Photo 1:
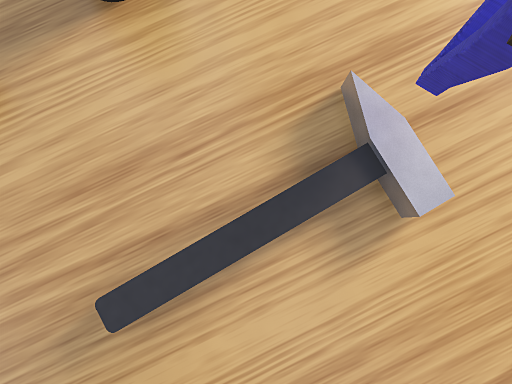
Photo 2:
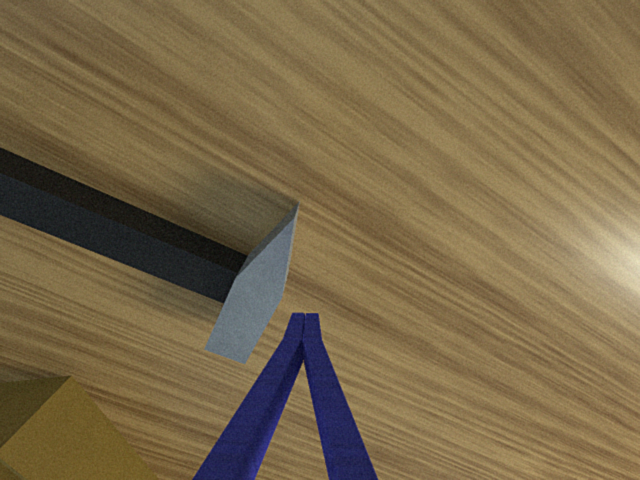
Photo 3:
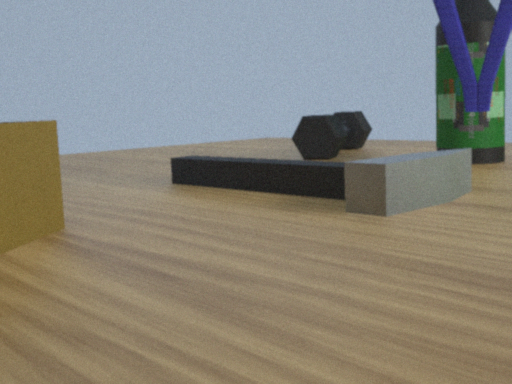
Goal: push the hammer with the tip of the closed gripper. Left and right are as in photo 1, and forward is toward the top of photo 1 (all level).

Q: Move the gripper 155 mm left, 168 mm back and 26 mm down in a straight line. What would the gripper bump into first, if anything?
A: Nothing
